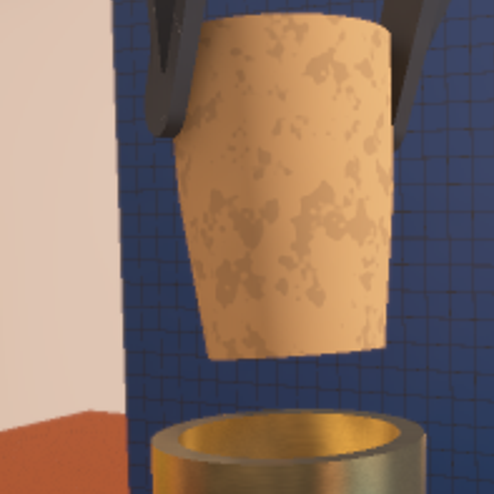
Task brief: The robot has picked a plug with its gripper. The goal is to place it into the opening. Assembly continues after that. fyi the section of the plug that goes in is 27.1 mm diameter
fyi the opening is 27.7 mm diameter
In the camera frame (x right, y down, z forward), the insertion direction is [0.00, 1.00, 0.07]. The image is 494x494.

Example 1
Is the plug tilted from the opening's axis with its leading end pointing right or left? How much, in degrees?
3° right
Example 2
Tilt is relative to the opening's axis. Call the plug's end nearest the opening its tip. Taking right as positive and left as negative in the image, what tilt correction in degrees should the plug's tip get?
-3°
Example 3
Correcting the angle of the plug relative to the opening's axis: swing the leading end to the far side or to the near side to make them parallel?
Far side
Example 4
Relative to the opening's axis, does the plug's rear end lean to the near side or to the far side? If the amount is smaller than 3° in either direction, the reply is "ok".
Far side
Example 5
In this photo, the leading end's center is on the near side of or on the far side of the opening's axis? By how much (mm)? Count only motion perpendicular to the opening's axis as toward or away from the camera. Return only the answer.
2.7 mm to the far side
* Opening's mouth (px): (290, 433)
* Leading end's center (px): (297, 352)
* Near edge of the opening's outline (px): (290, 458)
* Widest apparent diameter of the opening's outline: 221 px
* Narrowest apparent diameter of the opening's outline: 45 px
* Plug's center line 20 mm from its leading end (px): (287, 196)
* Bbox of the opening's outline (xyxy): [178, 413, 399, 458]
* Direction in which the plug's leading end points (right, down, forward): [0.06, 1.00, -0.02]
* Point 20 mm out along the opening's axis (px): (287, 275)
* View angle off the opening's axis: 78°
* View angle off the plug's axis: 88°
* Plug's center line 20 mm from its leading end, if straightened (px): (295, 195)
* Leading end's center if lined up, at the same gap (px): (289, 355)
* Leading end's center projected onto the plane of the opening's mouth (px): (298, 429)
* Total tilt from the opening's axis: 6°
